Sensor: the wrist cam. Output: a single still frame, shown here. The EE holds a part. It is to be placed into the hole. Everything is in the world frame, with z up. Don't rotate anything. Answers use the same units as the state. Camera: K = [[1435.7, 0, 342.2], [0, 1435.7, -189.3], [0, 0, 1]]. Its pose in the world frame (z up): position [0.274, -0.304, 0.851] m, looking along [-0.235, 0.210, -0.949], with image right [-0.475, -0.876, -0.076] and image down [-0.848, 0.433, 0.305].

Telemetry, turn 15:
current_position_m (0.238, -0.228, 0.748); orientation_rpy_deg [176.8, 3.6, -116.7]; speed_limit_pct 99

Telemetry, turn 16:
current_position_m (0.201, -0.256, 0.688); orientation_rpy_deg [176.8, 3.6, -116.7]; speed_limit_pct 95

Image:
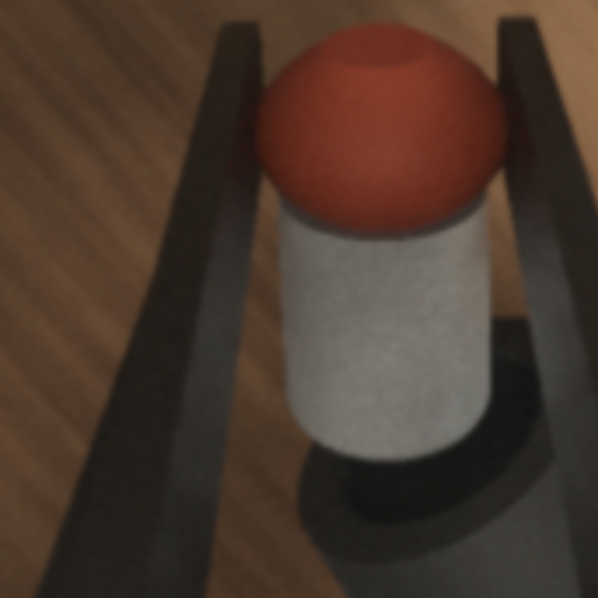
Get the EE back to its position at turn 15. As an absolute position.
(0.238, -0.228, 0.748)

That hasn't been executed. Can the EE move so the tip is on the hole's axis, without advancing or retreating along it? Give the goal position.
(0.201, -0.259, 0.688)

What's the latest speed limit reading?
95%
